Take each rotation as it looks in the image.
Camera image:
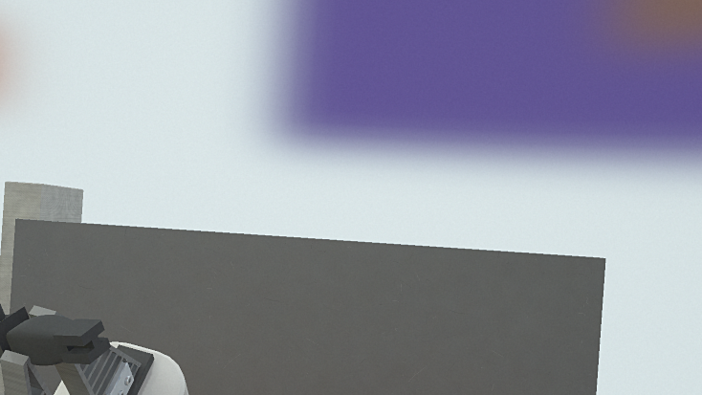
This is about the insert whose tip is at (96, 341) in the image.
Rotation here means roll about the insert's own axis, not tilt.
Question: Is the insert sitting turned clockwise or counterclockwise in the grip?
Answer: Clockwise
